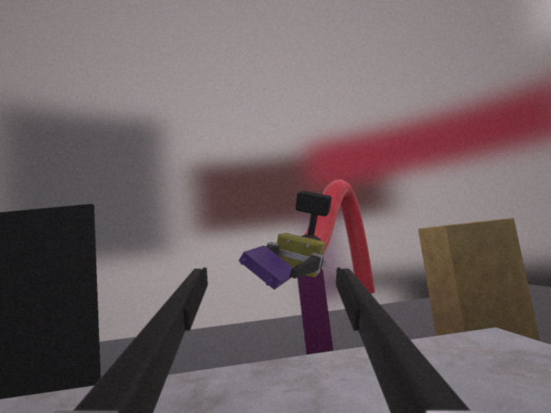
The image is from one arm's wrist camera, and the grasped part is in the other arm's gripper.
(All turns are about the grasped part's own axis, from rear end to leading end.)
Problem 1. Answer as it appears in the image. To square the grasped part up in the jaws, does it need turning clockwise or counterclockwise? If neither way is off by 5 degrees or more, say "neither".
counterclockwise
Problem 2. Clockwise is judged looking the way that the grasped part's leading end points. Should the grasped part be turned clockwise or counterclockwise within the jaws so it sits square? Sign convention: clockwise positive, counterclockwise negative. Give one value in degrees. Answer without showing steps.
22
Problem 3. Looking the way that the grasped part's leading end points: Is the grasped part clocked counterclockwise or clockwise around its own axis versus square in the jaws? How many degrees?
22 degrees counterclockwise
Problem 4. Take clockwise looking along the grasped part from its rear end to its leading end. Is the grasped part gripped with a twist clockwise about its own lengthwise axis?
no
